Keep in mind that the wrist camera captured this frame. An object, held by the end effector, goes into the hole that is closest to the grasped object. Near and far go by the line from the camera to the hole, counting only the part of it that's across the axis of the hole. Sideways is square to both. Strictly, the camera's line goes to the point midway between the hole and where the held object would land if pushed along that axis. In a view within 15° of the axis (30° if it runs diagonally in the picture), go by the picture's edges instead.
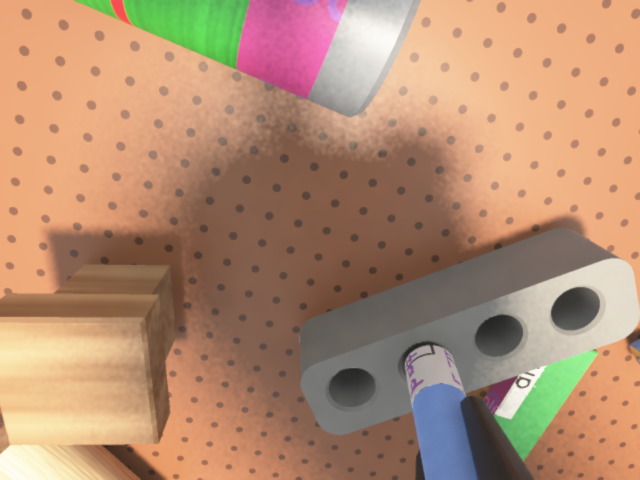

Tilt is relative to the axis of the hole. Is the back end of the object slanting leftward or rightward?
It slants leftward.
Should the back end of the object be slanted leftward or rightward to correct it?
It should be slanted rightward.
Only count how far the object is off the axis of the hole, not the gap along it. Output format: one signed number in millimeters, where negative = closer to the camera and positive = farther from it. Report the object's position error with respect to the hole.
-4.2
